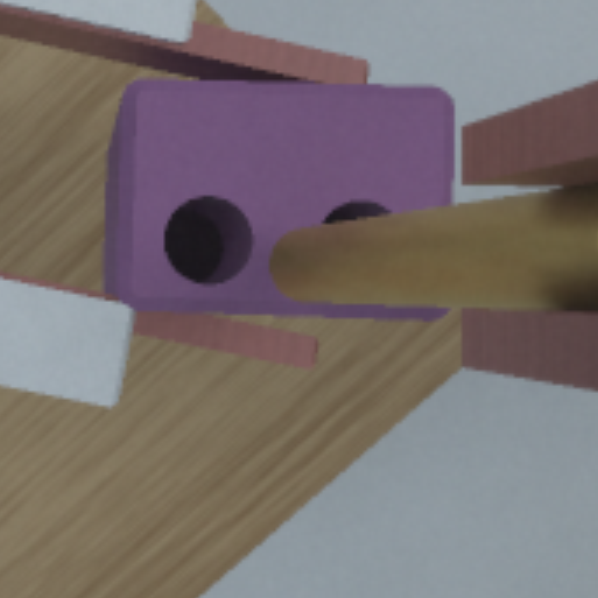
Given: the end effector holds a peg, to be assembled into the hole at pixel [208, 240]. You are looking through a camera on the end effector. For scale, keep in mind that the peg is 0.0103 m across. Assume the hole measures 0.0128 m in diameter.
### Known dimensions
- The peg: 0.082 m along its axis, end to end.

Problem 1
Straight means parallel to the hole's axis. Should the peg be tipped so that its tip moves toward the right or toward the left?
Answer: Its tip should move toward the right.

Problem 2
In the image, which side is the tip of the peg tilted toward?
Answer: Left

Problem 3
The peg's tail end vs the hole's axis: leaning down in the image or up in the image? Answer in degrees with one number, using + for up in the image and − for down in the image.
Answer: 0

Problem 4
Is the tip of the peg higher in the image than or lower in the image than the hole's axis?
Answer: lower

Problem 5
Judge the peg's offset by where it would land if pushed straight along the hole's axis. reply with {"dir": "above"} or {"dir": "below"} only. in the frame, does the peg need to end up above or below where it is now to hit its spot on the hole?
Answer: {"dir": "above"}

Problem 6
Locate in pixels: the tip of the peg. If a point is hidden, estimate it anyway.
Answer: (304, 265)

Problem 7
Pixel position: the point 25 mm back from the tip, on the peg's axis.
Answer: (372, 261)

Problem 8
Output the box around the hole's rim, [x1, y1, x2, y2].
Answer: [163, 196, 252, 284]

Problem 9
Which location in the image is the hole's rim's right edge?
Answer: (253, 240)

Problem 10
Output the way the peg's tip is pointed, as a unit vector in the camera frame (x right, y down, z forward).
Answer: [-0.09, 0.07, 0.99]

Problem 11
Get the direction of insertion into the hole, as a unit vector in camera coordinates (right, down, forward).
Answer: [0.05, 0.07, 1.00]

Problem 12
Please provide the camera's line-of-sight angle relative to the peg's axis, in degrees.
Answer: 19

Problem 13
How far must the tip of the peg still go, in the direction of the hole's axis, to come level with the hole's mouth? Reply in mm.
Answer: Hard to tell when looking along the axis: roughly 0 to 14 mm. A look from the side would help.

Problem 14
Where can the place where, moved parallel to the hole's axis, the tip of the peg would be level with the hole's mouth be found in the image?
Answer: (298, 265)

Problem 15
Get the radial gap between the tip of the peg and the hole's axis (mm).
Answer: 13.2
